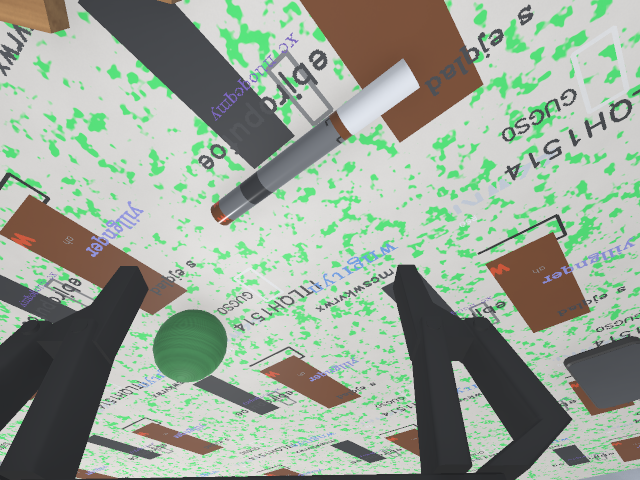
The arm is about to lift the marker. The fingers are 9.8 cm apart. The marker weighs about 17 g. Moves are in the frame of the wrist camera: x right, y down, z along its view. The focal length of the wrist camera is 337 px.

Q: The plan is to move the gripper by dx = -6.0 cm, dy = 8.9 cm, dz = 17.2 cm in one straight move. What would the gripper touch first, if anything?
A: The ball

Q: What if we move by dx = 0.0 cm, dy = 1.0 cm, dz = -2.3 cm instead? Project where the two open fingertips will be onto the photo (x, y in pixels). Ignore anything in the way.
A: (105, 318) and (411, 316)

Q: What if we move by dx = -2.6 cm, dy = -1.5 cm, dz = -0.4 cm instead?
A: (67, 239) and (328, 239)

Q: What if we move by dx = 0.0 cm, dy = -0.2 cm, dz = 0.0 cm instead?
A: (143, 273) and (395, 272)

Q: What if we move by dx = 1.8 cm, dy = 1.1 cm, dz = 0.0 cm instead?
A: (189, 306) and (440, 304)
